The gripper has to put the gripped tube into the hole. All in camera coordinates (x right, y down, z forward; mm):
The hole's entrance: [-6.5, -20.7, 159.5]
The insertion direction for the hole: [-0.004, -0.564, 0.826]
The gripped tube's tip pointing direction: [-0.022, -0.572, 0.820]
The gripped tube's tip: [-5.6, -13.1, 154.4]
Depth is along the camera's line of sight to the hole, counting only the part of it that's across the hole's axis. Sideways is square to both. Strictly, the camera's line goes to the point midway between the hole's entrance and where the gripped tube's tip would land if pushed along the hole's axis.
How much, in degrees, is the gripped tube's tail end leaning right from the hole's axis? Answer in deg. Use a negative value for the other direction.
+1

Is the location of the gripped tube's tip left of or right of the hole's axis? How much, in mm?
Right, 1 mm

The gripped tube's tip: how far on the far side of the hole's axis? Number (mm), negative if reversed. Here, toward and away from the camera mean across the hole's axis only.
+3
